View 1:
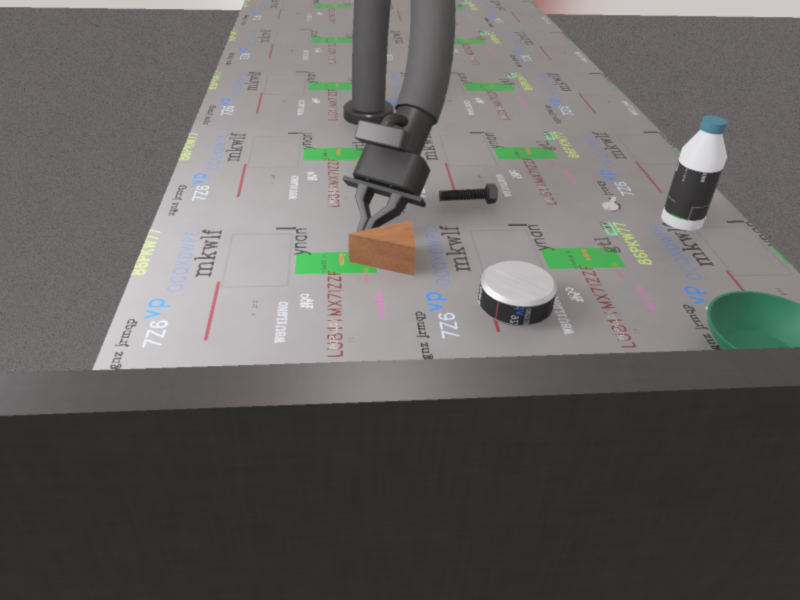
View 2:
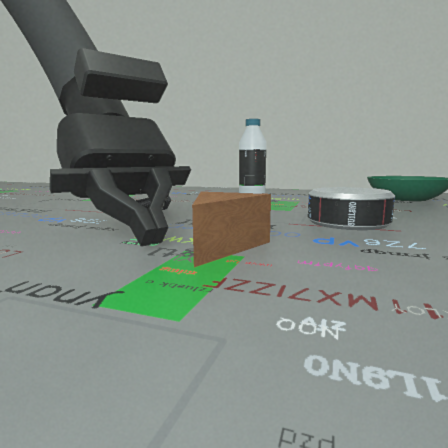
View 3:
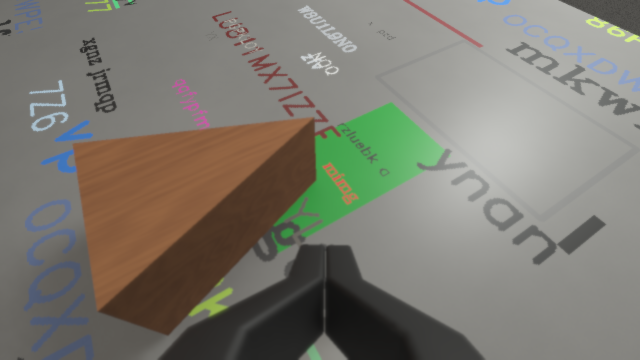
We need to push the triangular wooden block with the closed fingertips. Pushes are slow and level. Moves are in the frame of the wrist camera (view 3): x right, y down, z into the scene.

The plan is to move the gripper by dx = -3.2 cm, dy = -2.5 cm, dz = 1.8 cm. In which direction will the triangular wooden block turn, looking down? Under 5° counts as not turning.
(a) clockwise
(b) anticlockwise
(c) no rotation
b

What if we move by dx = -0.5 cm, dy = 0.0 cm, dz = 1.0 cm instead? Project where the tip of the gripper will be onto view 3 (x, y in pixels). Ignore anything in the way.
(310, 263)
